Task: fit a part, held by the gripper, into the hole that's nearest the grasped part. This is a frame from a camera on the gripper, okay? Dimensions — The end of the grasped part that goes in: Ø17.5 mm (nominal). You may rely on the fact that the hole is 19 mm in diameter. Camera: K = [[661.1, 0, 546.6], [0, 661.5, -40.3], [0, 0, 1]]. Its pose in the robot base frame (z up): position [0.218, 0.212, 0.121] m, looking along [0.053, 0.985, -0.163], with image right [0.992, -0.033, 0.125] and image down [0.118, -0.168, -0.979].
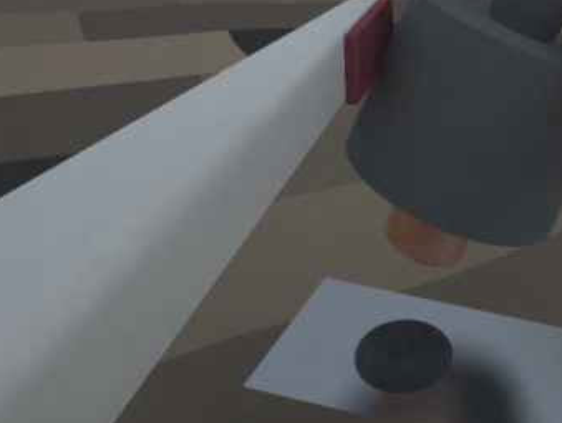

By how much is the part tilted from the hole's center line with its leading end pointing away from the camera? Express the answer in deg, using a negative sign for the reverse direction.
-5
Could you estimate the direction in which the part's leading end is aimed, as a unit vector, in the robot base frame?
[-0.30, -0.11, -0.95]
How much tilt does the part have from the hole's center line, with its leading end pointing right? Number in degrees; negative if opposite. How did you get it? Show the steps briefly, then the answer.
Leading end at [423, 241]
50 mm back along its center line: [522, 23]
If it were straight, that would be at [447, 8]
The difference has a component of 77.6 px right
At about 5.0 px/mm, that's 77.6 / 5.0 = 15.5 mm
Its rear end leans asin(15.5 / 50) = 18° that way, so its leading end points left
So: -18
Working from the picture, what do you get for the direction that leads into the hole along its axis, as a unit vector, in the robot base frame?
[0.00, 0.00, -1.00]
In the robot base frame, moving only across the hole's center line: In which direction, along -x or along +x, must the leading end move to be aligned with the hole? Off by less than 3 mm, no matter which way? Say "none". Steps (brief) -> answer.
Move right ≈ -1.5 mm, along [1.00, 0.10, 0.00]
Move farther from the camera ≈ -10.6 mm, along [-0.10, 1.00, 0.00]
x: -1.5 × 1.0 + -10.6 × -0.1 = -0.4 mm
So: none
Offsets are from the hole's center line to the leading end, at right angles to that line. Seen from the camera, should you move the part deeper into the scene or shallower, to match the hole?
Shallower
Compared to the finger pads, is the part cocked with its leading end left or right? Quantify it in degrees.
23 degrees left
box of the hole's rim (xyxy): [353, 319, 452, 393]
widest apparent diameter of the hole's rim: 99 px
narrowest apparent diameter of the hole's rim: 73 px
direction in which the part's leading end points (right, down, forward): [-0.41, 0.91, 0.03]
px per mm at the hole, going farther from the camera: 3.9
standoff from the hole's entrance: 17.3 mm
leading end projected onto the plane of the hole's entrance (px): [415, 316]
